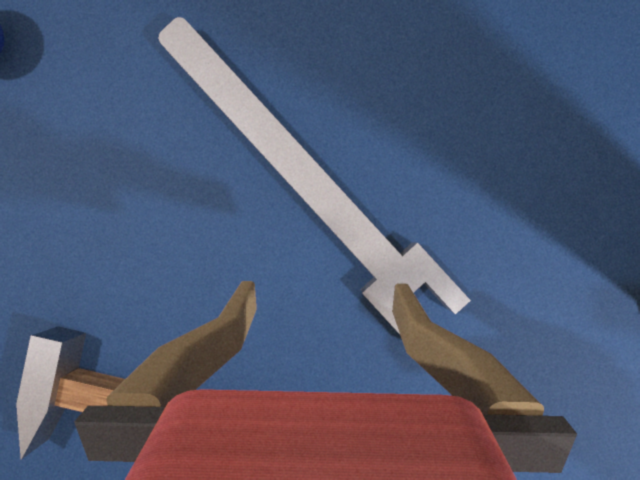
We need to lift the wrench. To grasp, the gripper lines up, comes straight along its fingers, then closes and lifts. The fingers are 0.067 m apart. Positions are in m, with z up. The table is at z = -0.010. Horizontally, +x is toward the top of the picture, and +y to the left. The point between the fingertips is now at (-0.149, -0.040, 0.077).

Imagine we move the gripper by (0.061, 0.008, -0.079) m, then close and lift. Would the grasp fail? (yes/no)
yes
